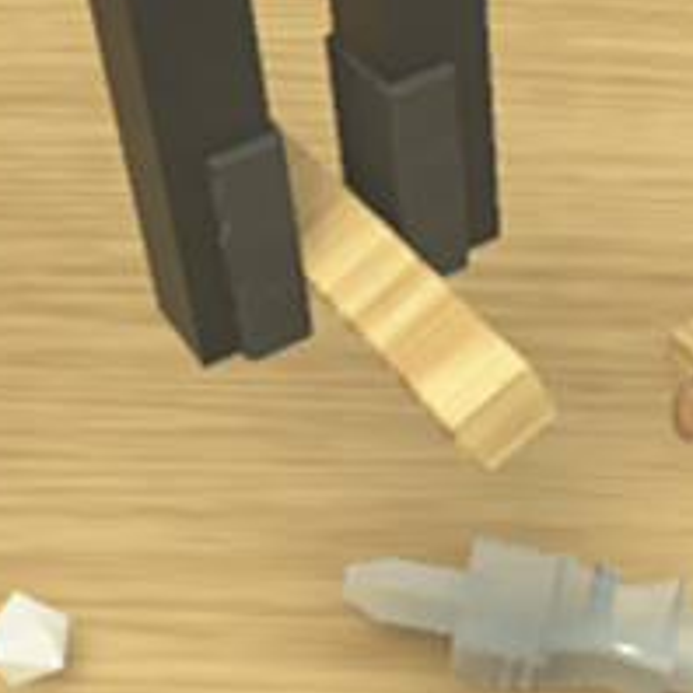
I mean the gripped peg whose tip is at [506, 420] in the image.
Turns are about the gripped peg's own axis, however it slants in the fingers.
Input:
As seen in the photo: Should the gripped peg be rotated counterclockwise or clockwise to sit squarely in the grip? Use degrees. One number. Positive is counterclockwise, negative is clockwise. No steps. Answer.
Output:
-22
